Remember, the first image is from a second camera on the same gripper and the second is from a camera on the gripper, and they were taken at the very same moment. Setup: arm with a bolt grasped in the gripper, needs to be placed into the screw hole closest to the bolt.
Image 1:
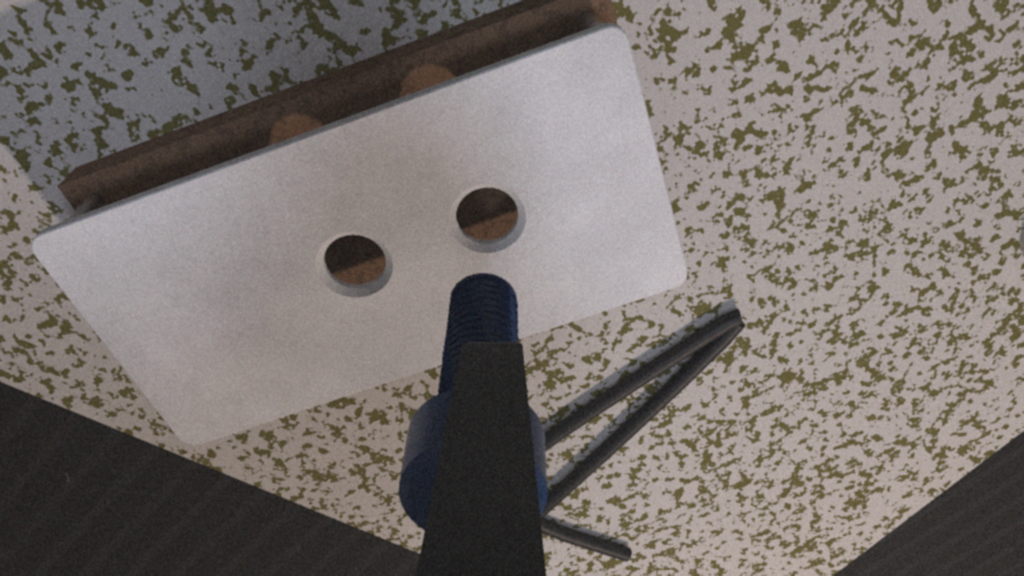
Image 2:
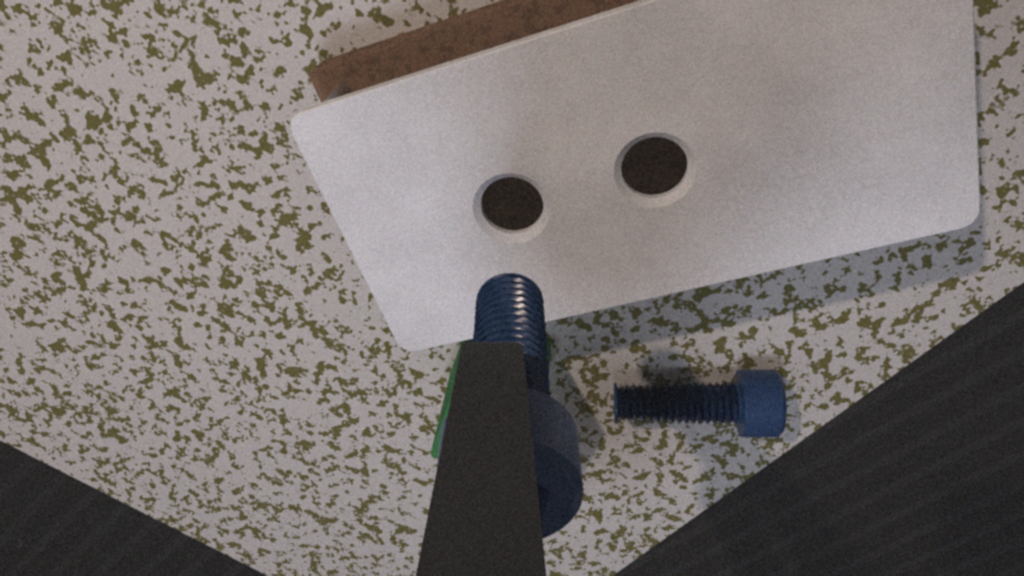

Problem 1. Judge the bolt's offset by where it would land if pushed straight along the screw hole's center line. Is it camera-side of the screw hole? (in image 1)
Yes.
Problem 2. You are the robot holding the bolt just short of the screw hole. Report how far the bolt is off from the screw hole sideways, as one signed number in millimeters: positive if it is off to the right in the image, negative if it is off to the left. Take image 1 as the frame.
-3.4 mm
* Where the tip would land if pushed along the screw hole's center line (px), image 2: [524, 213]
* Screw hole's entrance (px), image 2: [511, 209]
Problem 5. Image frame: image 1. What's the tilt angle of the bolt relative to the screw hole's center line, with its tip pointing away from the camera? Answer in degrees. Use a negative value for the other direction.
0
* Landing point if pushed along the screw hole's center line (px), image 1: [474, 215]
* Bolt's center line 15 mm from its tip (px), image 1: [481, 338]
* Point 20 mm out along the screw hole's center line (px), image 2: [504, 244]
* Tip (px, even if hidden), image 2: [509, 300]
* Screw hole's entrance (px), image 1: [487, 219]
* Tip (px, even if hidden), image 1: [483, 300]
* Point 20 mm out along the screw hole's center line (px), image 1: [492, 254]
